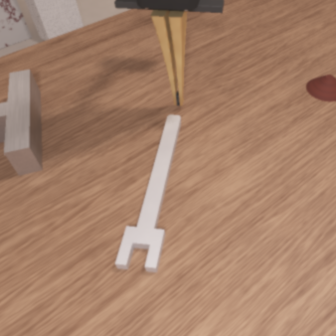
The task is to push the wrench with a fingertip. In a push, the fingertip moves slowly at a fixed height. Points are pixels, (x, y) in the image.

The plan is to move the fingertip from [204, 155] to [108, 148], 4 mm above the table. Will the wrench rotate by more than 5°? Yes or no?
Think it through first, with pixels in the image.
In the image, it goes mostly left.
The center of mass is at [157, 187].
The push's line passes above the center of mass.
Pushing left, above the center of mass, turns it counterclockwise.
Answer: Yes
